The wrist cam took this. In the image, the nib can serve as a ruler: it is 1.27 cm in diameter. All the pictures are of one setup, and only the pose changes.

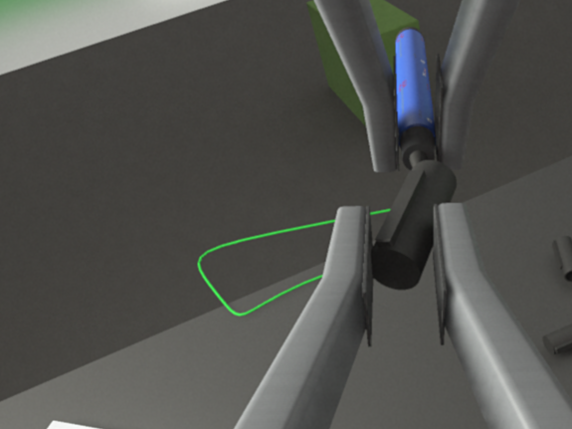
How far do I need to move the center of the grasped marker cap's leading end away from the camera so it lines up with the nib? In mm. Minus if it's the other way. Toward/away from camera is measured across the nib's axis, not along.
0

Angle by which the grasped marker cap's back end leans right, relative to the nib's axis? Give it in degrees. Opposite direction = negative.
-19

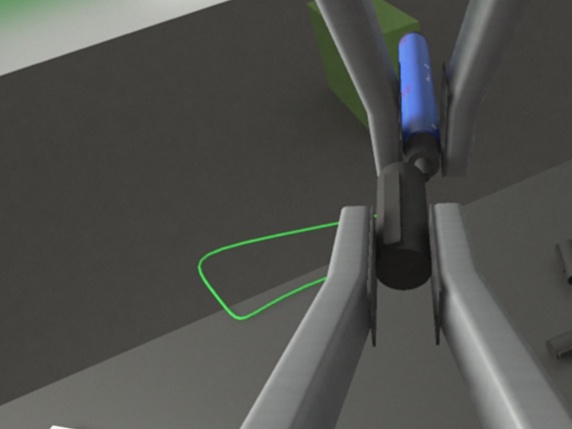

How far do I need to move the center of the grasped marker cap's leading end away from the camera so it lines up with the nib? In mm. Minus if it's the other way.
0

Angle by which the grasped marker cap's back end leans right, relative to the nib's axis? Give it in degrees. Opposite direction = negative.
0

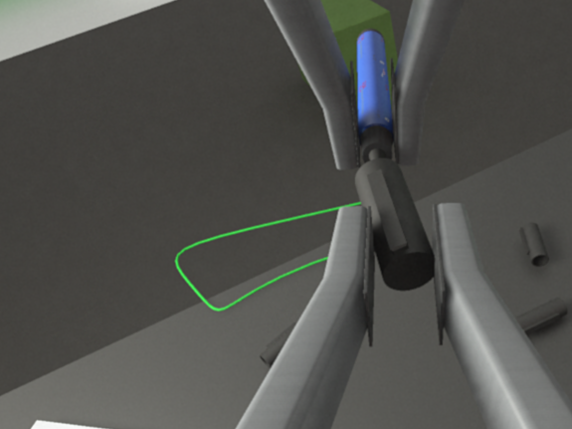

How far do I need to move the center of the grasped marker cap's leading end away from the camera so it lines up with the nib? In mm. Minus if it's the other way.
8

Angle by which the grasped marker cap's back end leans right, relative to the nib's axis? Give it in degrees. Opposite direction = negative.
10
